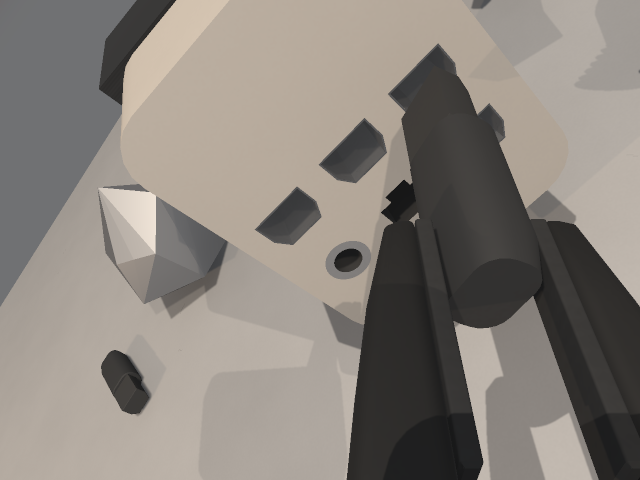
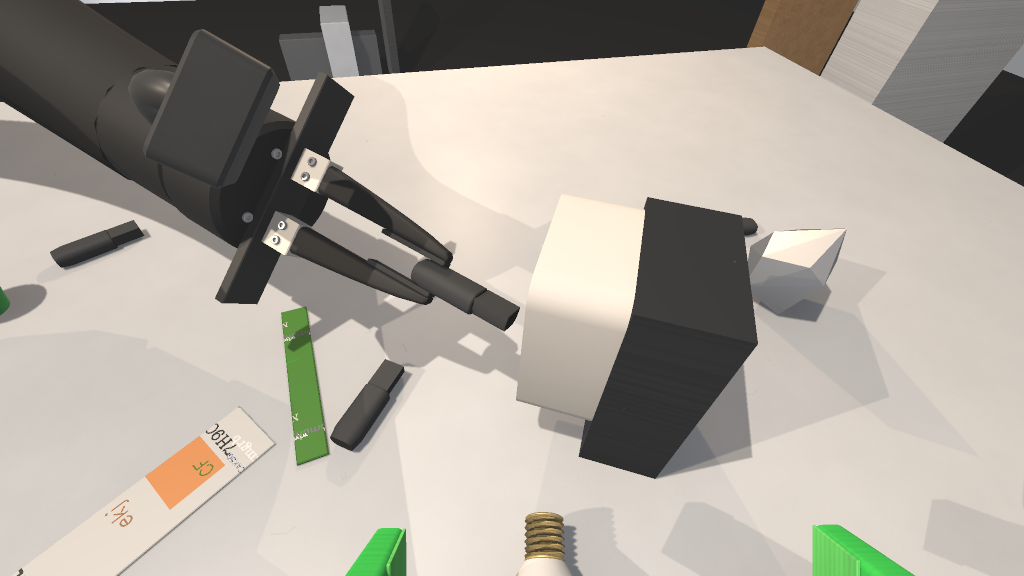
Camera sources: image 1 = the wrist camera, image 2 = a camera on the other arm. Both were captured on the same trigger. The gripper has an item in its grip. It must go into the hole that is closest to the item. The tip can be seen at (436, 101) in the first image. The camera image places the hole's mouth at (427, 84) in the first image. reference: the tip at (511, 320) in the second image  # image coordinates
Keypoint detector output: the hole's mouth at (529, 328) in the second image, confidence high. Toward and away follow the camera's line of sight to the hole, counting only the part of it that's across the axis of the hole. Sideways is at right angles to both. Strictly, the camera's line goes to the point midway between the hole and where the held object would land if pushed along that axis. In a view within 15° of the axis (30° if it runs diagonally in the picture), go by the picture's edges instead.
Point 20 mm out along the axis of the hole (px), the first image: (471, 125)
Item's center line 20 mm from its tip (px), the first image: (454, 161)
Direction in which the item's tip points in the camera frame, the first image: [0.00, -0.67, 0.74]
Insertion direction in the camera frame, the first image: [-0.24, -0.56, 0.79]
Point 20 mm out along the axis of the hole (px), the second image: (485, 317)
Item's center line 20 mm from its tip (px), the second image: (473, 299)
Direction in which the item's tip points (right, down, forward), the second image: [0.85, 0.46, -0.26]
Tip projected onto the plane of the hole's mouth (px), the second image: (530, 324)
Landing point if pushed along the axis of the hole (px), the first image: (420, 85)
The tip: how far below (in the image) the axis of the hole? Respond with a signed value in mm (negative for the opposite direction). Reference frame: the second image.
-1.5
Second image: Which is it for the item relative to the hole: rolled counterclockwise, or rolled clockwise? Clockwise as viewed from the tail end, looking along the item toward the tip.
Counterclockwise
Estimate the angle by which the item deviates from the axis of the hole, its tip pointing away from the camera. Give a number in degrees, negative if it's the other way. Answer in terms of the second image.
-6
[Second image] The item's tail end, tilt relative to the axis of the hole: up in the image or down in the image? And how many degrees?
15° up
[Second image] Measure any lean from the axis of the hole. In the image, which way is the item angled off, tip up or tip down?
Tip down
